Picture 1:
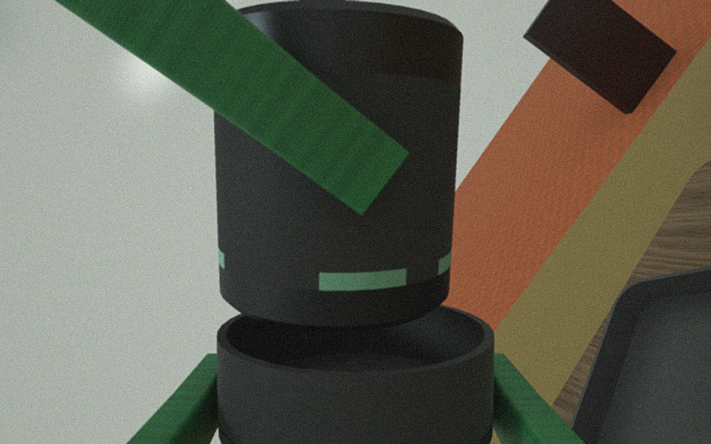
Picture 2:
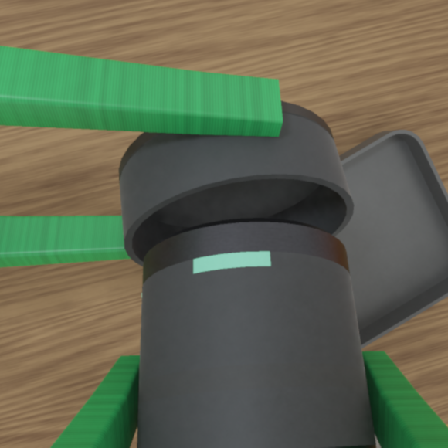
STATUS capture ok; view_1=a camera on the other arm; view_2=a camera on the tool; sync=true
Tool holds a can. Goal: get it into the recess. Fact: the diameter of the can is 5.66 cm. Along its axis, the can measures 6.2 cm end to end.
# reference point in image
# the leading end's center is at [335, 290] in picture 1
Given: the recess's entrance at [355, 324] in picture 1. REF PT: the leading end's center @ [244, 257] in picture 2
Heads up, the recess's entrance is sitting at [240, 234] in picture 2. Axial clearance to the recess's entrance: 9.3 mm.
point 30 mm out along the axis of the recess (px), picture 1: [355, 208]
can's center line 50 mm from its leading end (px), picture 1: [338, 86]
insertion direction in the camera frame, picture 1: [0.00, 1.00, 0.06]
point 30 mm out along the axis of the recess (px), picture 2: [259, 333]
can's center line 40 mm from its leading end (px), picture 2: [253, 407]
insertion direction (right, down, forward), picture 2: [-0.17, -0.89, 0.43]
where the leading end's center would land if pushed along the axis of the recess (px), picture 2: [239, 228]
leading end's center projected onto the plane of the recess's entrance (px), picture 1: [335, 326]

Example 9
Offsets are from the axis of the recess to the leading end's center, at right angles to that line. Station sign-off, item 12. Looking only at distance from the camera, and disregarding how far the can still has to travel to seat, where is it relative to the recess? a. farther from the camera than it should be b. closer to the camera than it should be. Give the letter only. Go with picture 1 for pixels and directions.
b

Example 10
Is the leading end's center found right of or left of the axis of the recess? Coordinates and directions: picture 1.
left

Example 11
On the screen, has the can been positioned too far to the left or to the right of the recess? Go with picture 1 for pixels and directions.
It has been positioned too far to the left.

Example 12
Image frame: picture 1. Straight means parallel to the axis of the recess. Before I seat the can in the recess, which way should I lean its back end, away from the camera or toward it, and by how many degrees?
Away from the camera, by 7 degrees.

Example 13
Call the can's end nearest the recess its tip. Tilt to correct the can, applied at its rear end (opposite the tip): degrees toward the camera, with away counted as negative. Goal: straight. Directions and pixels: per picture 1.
-7°

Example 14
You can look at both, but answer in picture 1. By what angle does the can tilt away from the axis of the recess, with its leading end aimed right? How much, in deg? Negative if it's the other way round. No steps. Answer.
-1

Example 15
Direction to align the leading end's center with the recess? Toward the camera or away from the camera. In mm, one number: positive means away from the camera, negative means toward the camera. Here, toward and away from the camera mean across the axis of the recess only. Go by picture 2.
5.2

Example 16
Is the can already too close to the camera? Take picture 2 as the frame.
Yes

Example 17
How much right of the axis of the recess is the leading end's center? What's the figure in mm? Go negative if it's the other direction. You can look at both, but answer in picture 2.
-0.2
